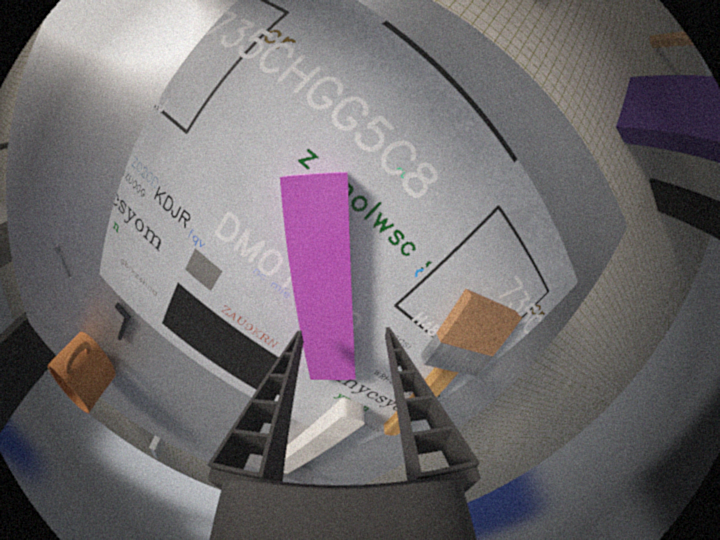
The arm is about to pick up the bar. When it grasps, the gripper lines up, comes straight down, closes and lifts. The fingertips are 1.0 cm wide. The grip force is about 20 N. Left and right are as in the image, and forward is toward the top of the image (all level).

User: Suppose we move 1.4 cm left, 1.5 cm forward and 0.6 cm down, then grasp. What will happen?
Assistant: The fingers miss it, and close on air.

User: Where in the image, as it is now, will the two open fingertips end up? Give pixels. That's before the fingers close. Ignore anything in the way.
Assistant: (280, 311) and (363, 308)

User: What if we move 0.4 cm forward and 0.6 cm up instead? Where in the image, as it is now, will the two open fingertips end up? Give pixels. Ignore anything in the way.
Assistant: (300, 336) and (386, 333)

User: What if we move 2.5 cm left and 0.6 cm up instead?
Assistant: (264, 341) and (346, 340)
